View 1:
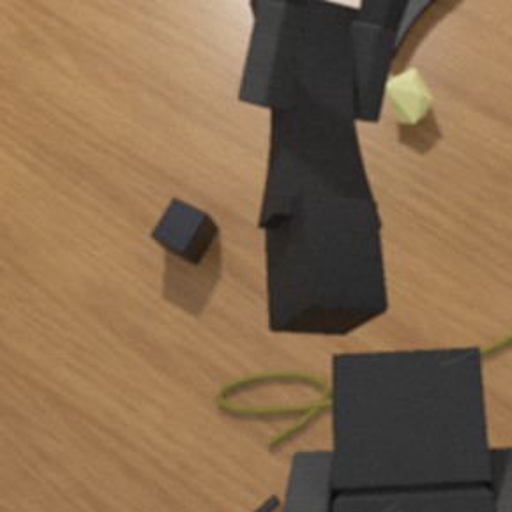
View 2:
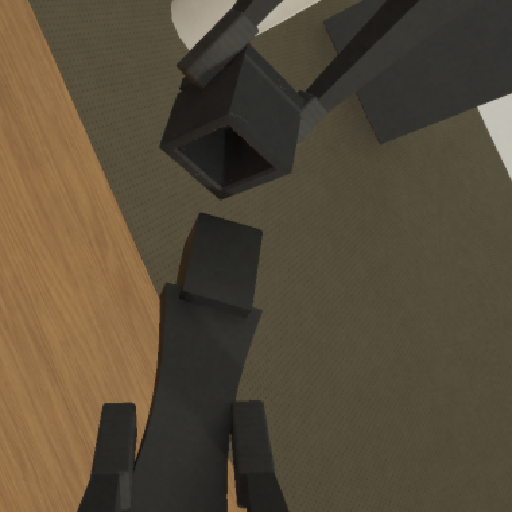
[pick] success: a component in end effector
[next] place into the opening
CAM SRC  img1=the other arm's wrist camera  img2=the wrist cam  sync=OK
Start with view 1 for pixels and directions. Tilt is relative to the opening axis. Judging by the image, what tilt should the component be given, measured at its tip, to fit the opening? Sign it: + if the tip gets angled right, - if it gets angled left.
-3.7°
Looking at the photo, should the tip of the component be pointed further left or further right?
It should be pointed further left.
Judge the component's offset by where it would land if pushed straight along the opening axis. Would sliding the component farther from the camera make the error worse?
Yes
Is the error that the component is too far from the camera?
Yes
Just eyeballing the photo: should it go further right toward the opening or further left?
It should go further right.
